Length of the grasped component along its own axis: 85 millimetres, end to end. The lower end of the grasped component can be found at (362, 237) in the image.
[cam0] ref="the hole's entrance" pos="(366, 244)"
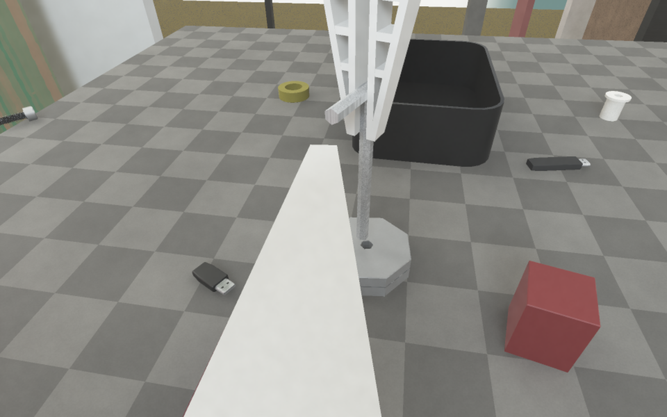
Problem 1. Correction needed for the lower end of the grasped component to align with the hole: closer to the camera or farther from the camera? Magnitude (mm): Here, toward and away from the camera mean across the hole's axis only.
farther, 0.6 mm
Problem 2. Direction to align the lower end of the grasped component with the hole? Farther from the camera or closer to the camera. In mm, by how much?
farther, 0.6 mm
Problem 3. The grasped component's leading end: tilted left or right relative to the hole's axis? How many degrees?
0°
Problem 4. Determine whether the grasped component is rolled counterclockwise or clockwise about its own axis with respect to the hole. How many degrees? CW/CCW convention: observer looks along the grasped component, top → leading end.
Can't tell exactly from this view: somewhere between 9° clockwise and 20° counterclockwise. A closer look or another angle would help.
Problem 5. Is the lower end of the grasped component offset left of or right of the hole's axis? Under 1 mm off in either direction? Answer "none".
left
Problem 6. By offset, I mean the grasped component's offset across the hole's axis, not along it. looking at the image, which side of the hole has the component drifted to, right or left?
left
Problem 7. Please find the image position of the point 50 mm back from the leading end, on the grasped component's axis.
(365, 156)
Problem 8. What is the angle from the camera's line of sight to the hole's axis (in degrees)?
46°
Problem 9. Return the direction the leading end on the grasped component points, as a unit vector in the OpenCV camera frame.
[0.01, 0.78, 0.63]
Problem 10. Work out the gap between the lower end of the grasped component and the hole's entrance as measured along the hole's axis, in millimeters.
5.8 mm
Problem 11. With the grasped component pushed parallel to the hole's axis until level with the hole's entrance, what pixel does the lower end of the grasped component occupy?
(361, 244)
